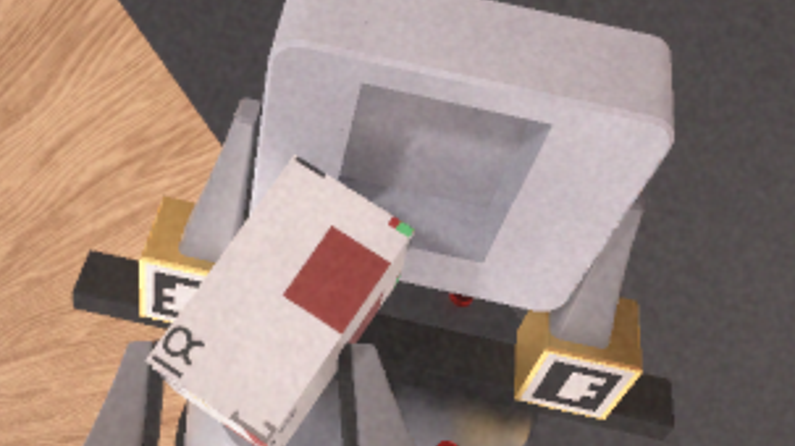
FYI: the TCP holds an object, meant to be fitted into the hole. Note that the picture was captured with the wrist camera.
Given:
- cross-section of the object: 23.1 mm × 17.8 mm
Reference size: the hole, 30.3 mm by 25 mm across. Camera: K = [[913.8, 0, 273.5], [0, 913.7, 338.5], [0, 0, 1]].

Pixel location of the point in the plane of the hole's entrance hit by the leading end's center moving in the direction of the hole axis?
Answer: x=361, y=168
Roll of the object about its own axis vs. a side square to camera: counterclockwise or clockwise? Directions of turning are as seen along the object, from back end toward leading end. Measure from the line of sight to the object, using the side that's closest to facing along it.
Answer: counterclockwise
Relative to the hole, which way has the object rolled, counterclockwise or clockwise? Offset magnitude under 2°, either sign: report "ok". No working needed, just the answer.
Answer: ok
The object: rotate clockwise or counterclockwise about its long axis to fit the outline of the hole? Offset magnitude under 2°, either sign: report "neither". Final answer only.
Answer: neither
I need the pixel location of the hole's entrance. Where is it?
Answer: x=428, y=181
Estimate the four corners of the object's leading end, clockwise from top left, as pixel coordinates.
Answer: x=294, y=154, x=414, y=229, x=398, y=280, x=298, y=216
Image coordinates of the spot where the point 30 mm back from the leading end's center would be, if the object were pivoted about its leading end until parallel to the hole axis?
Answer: x=313, y=413
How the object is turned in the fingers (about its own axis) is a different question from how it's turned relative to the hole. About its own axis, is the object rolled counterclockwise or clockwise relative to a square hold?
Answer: counterclockwise
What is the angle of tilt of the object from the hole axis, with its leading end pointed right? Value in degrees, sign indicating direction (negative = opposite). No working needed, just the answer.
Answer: 24
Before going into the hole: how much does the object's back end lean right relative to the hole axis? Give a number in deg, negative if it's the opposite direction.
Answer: -24
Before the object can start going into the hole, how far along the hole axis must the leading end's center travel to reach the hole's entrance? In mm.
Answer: 10.1 mm
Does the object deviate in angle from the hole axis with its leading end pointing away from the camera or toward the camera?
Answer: toward
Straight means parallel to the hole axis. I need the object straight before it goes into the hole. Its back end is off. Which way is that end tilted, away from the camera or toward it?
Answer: Away from the camera.
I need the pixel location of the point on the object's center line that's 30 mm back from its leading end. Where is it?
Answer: x=224, y=402
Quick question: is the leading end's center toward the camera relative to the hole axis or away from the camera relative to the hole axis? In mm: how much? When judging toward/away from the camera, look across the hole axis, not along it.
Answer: toward, 0.8 mm
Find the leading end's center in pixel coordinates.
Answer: x=350, y=222
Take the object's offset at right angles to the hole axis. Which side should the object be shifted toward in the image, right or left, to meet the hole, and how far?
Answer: Right, 9.6 mm
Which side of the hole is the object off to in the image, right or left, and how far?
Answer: Left, 9.6 mm
